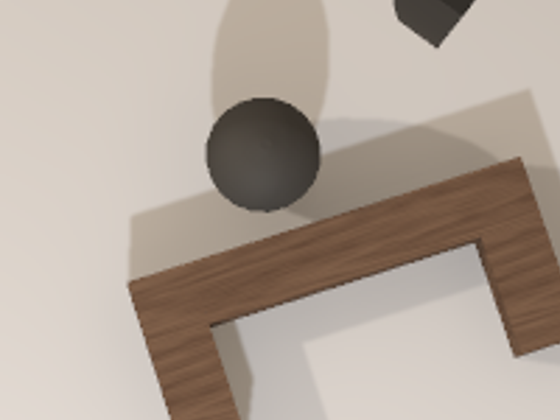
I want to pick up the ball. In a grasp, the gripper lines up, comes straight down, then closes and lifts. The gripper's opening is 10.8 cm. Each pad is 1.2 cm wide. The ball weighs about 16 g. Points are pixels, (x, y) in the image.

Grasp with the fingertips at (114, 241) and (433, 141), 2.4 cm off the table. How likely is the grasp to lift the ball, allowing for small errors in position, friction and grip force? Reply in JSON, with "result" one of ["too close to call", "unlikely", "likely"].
{"result": "too close to call"}
